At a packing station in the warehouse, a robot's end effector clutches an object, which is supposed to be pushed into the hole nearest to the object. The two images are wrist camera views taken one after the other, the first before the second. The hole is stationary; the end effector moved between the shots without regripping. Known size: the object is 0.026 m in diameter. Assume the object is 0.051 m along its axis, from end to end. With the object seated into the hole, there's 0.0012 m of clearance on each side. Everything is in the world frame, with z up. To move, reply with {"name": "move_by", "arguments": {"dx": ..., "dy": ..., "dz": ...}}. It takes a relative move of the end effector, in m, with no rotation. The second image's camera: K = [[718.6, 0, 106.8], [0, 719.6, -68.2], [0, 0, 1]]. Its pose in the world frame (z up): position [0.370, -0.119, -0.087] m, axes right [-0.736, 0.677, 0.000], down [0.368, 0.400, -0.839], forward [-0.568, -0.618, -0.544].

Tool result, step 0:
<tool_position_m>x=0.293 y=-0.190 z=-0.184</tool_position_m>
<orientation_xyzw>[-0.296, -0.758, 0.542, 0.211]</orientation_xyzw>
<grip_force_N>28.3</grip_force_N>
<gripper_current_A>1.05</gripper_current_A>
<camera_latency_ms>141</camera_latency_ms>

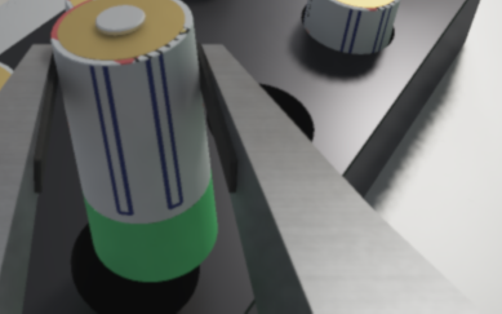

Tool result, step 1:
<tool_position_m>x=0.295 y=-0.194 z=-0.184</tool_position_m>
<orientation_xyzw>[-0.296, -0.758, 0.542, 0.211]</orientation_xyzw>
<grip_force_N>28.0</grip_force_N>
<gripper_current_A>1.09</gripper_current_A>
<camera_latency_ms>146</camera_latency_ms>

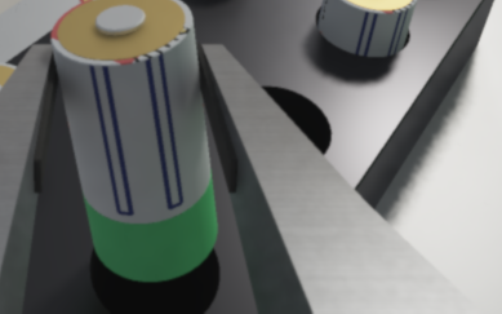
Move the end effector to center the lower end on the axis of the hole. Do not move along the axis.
{"name": "move_by", "arguments": {"dx": 0.000, "dy": 0.000, "dz": 0.000}}
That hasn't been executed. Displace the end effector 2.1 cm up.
{"name": "move_by", "arguments": {"dx": 0.000, "dy": 0.000, "dz": 0.021}}
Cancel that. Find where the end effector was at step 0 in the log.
x=0.293 y=-0.190 z=-0.184
